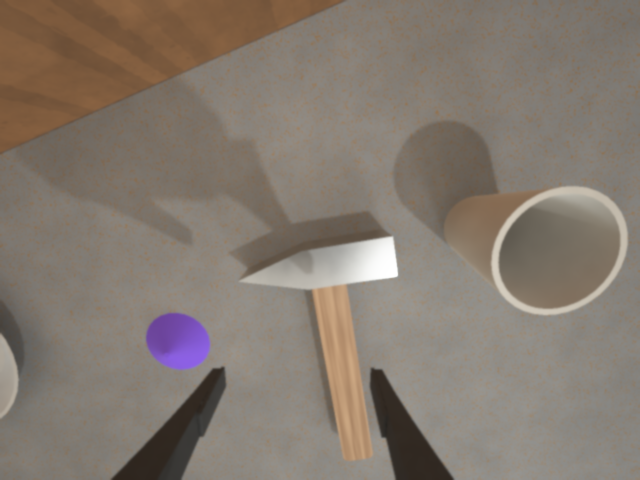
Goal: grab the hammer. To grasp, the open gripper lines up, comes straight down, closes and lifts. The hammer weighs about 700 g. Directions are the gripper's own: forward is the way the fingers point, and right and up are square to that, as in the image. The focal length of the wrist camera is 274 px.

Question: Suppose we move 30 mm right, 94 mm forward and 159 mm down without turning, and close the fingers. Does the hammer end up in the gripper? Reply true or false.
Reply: false
